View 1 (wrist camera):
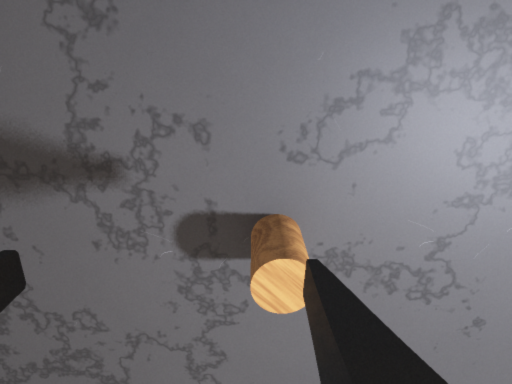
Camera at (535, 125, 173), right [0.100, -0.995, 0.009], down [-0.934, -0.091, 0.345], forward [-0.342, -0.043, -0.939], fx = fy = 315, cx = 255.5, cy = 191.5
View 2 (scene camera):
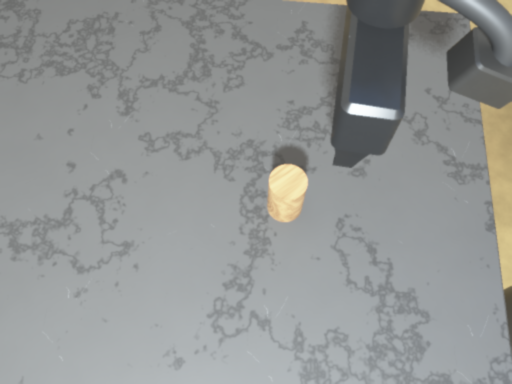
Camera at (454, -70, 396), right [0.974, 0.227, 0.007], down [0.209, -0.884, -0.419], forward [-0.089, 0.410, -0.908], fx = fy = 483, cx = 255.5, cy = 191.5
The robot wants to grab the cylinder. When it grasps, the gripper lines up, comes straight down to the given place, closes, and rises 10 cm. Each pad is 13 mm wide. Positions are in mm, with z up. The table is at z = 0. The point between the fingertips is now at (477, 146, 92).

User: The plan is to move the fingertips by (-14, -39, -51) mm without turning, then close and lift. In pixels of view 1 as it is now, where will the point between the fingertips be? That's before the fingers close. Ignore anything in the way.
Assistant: (274, 240)

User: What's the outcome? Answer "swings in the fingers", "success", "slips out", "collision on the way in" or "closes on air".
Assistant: slips out

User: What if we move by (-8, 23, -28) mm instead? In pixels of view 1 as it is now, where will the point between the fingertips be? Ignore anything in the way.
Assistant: (123, 243)

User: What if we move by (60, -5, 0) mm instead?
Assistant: (186, 60)

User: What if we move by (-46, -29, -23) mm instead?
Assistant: (248, 338)

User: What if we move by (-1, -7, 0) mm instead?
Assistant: (187, 275)
